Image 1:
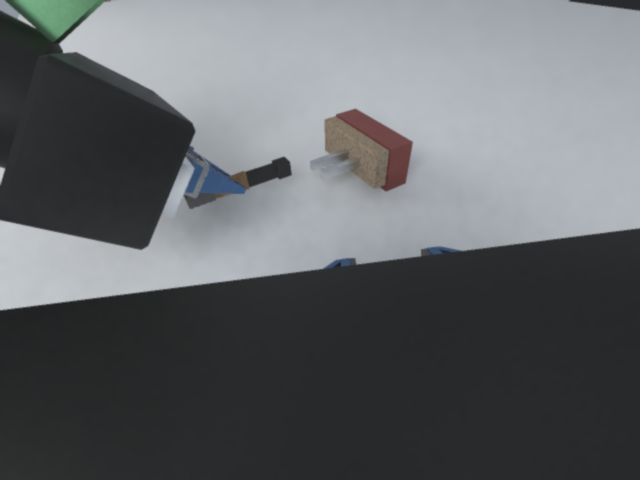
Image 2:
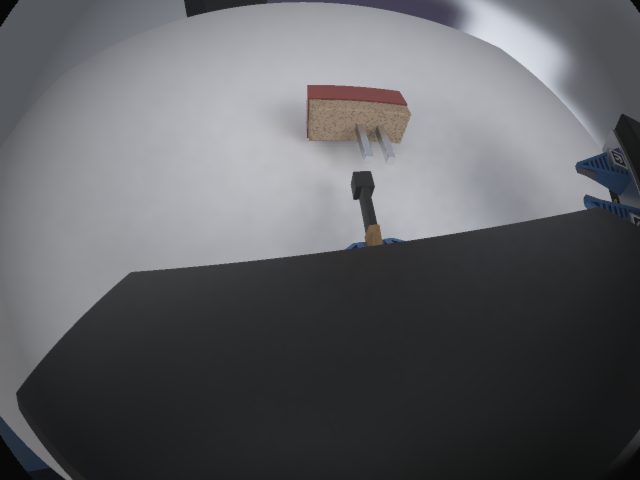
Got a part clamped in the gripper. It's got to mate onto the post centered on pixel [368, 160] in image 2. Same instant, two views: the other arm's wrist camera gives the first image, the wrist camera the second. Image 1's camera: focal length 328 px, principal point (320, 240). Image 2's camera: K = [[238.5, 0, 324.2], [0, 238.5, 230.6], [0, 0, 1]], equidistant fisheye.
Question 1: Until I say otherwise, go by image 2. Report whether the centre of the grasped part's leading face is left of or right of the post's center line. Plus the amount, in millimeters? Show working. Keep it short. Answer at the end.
Leading end at (360, 177), post at (368, 160)
Gap along the axis ≈ 14.4 mm
Pushed straight on, it lands at (356, 158)
Its miss has a component of 11.7 px left
Scale that way ≈ 1.79 px/mm
Offset = 11.7 / 1.79 = 6.5 mm
=> left, 6.5 mm
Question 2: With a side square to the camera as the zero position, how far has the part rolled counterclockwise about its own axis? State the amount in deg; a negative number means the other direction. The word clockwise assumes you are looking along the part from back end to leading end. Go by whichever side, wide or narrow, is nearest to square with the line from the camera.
-17
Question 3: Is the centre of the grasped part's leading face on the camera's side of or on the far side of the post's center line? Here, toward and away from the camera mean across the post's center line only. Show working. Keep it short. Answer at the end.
Image 2: leading end at (360, 177), post at (368, 160)
Image 1: leading end at (288, 165), post at (311, 166)
Let g be the gap along the axis, d the offset away from image 2's camera, and s the offset to the right in image 2
s ≈ -6.5 mm
In image 2 it looks 7.8 mm out along the axis: 0.74 g + 0.67 d + 0.02 s = 7.8
In image 1 it looks -5.5 mm across the axis (down is positive): 0.97 d + 0.24 s = -5.5
Solving: g = 14.4 mm, d = -4.1 mm
=> camera's side
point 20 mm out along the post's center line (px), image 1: (286, 175)
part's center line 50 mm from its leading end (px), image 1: (218, 189)
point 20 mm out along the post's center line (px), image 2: (376, 188)
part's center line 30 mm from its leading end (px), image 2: (371, 229)
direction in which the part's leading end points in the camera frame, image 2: [-0.08, -0.88, 0.46]
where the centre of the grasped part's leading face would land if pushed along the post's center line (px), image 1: (306, 159)
